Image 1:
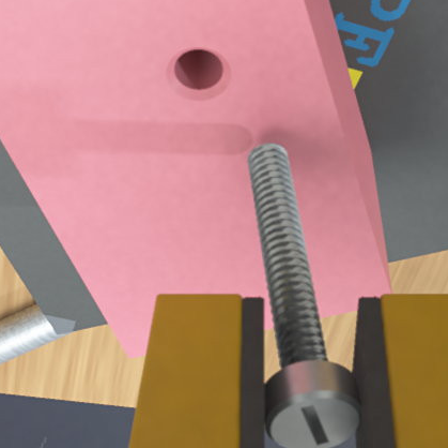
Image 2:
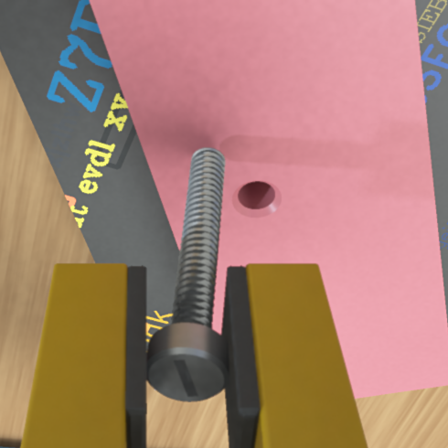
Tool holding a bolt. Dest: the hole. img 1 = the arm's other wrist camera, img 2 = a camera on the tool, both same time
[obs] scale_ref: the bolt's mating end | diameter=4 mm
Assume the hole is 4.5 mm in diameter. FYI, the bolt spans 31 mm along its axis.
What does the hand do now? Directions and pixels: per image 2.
Swing the bolt's back end 5 deg to the right, pivoting on its tip. Move the bolt 5.3 mm to the right and 8.5 mm away from the viewer. Then push it straight in.
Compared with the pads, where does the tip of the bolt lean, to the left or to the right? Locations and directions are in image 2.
Right
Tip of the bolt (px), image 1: (267, 157)
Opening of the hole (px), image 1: (198, 74)
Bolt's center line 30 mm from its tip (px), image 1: (312, 409)
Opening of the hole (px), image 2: (256, 199)
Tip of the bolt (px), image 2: (208, 159)
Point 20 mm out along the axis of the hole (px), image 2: (267, 324)
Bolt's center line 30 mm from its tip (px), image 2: (187, 365)
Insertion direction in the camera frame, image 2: [0.03, -0.70, 0.72]
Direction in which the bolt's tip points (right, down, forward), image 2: [0.11, -0.69, 0.72]
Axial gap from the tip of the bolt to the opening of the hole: 2.5 mm
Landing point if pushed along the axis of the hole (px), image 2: (208, 146)
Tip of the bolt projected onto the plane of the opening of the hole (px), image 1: (266, 140)
